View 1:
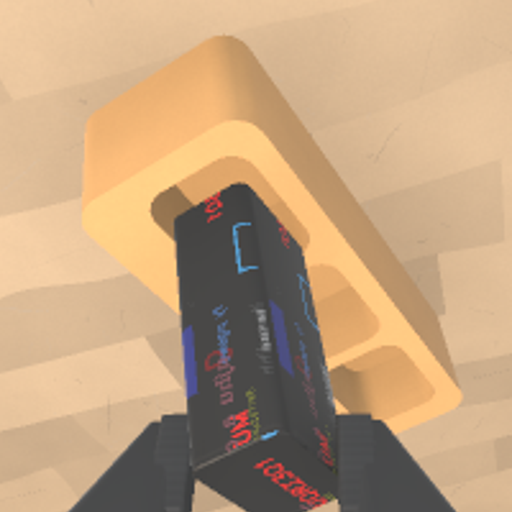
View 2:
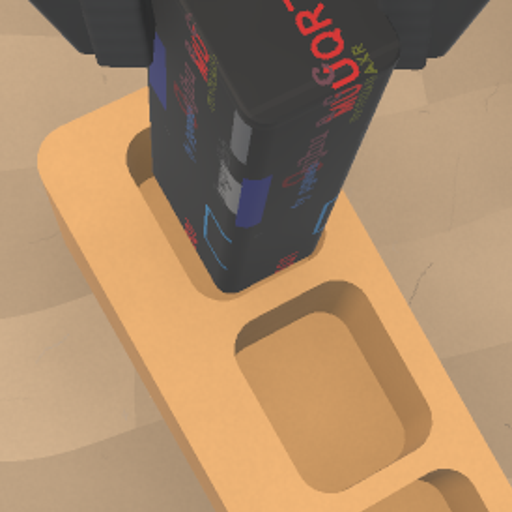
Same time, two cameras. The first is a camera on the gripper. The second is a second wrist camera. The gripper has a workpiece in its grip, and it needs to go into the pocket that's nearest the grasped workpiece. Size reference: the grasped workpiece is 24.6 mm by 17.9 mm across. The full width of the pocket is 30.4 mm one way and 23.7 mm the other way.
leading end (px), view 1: x=240, y=237
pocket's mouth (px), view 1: x=232, y=226
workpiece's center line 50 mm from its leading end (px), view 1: x=269, y=436
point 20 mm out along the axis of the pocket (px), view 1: x=241, y=296
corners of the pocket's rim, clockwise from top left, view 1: x=138, y=205, x=239, y=146, x=319, y=245, x=227, y=293
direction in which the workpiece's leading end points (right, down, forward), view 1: [-0.16, -0.79, 0.59]
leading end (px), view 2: x=235, y=206
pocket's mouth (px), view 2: x=227, y=195
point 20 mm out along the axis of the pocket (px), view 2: x=233, y=140
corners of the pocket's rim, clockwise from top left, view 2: x=113, y=143, x=245, y=81, x=338, y=245, x=208, y=313
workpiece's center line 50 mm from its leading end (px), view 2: x=263, y=34
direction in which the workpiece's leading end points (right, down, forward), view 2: [-0.15, 0.10, 0.98]
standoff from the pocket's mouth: 1 mm
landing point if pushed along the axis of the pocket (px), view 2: x=234, y=209
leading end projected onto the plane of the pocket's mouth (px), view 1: x=239, y=234

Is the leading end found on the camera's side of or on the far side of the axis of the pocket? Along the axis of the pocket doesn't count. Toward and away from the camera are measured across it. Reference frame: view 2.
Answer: camera's side

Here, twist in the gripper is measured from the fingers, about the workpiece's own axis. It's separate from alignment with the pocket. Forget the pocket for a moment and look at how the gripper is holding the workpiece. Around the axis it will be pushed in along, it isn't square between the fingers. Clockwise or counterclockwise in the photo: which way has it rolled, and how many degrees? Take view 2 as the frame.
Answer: counterclockwise, 30 degrees

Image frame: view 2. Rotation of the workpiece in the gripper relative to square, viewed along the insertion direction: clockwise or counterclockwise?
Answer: Counterclockwise

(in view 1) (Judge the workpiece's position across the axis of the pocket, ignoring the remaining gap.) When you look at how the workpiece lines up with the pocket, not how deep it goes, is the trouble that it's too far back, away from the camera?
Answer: Yes

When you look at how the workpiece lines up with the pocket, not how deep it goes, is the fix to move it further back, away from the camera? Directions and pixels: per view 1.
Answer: No

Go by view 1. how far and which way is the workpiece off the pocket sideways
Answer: 1 mm right

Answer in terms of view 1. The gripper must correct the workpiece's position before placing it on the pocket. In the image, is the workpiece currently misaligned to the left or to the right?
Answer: To the right
